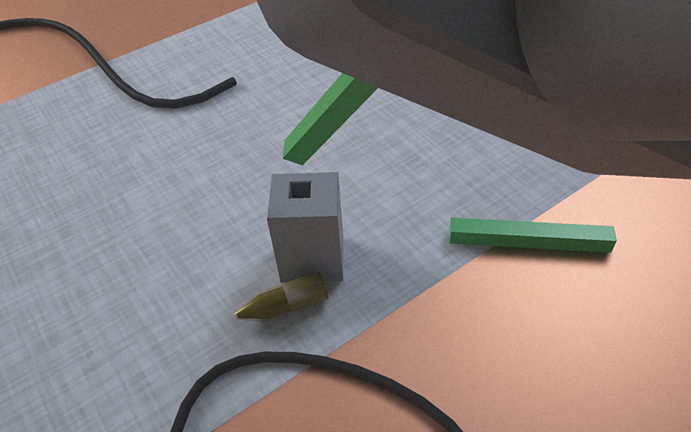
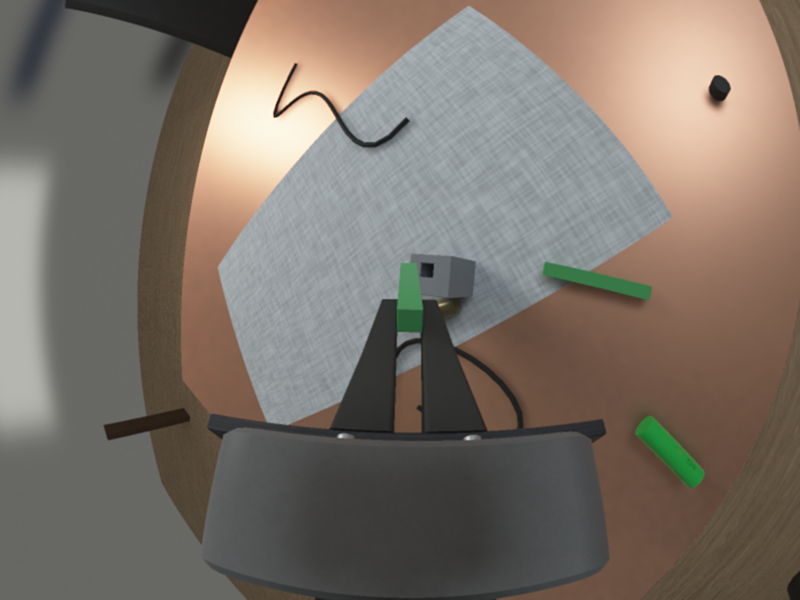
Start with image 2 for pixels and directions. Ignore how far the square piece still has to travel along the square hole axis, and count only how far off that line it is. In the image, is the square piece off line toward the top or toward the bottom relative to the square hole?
Toward the bottom
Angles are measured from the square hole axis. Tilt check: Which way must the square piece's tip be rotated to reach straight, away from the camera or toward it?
The tip must be rotated 33° toward the camera.
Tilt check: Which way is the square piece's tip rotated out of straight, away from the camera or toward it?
The tip is rotated 33° away from the camera.
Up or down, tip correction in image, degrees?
Down 13°
